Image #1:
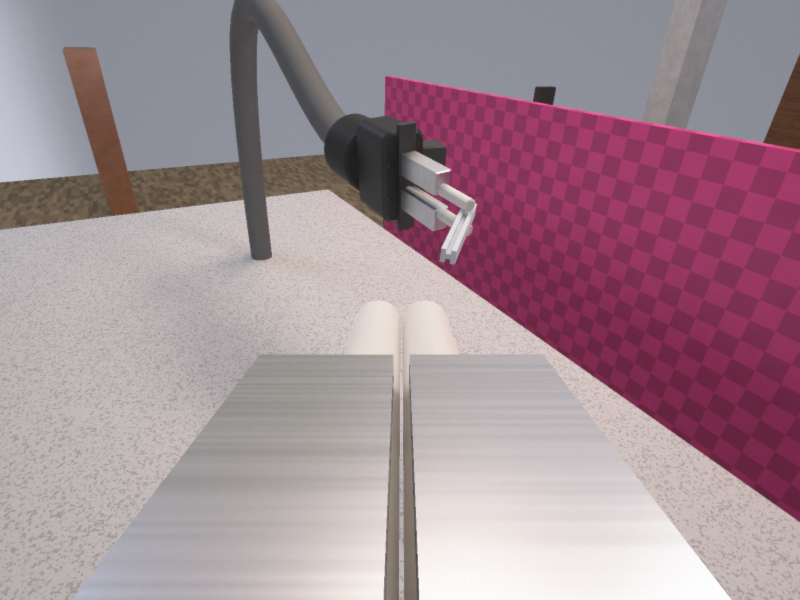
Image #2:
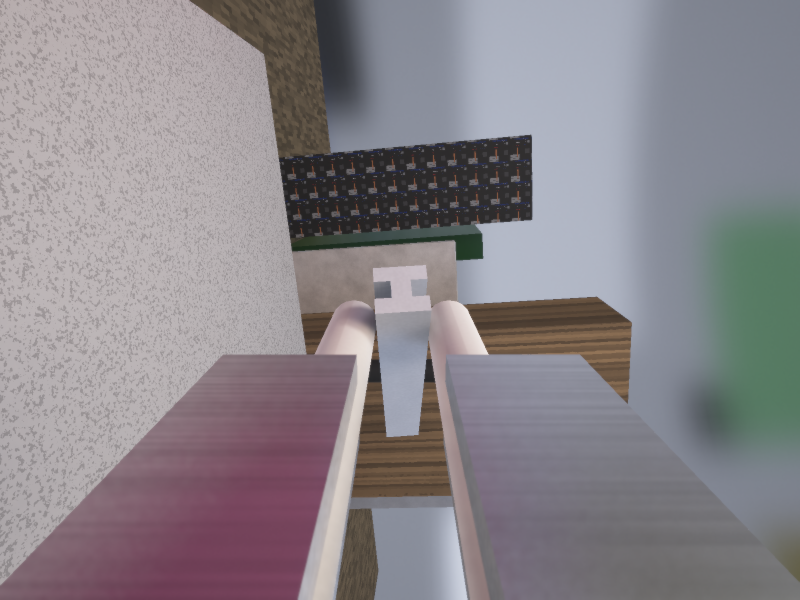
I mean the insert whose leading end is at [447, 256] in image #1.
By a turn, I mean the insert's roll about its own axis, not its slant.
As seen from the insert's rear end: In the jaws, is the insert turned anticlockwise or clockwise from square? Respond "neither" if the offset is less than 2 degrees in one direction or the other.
Anticlockwise

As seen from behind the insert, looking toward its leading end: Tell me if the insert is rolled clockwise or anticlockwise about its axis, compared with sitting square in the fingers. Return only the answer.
Anticlockwise
